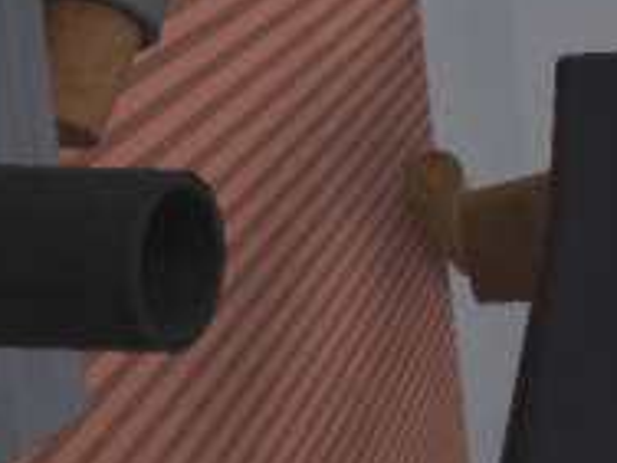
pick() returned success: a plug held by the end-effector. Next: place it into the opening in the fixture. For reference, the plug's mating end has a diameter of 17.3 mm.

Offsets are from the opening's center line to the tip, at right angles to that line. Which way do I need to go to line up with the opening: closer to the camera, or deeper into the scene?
Closer to the camera.
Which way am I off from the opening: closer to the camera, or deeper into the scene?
Deeper into the scene.
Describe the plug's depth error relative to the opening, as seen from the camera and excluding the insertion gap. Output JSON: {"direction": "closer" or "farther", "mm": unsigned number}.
{"direction": "farther", "mm": 2}
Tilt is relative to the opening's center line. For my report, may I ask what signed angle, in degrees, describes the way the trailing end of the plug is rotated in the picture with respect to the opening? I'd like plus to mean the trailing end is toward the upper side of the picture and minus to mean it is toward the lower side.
+11°
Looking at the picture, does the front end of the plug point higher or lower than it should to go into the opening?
lower
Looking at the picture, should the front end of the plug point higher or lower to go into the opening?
higher
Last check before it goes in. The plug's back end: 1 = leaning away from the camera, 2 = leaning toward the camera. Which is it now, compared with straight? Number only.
1
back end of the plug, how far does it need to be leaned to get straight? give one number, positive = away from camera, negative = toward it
-6°
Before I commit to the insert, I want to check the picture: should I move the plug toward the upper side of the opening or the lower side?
Move it toward the lower side in the picture.
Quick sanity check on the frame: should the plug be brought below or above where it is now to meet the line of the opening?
Below
